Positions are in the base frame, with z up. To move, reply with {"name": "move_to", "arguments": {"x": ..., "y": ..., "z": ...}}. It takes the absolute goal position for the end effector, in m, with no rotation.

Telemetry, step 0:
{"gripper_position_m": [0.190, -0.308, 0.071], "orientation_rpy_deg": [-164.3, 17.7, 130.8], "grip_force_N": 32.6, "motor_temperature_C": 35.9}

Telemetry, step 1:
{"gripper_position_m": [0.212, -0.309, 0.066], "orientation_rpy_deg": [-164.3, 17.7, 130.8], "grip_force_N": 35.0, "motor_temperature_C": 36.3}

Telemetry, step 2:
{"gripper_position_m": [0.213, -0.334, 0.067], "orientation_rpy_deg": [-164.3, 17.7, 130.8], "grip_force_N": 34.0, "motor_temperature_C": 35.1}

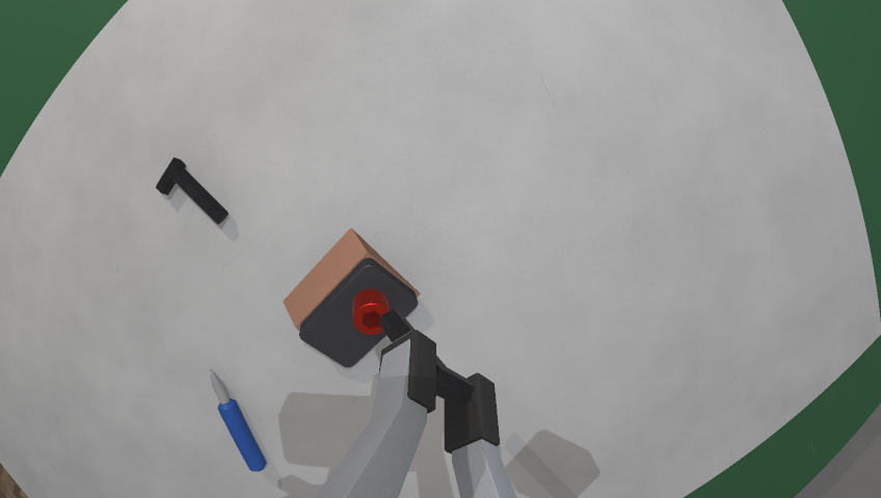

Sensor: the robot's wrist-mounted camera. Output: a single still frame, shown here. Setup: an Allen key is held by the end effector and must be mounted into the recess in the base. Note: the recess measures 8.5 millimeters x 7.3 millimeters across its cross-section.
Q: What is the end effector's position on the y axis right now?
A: -0.334
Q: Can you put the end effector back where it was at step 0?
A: {"name": "move_to", "arguments": {"x": 0.190, "y": -0.308, "z": 0.071}}
